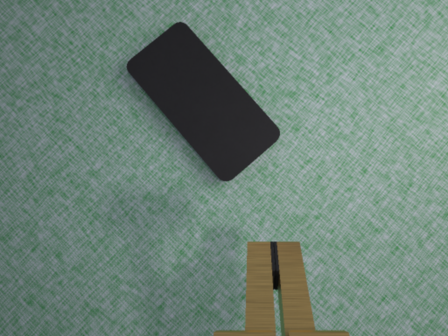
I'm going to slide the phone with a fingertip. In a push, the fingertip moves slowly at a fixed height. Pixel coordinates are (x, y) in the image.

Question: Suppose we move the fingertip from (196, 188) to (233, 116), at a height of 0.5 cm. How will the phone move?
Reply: It slides, and turns counterclockwise by about 35° (seen from above).
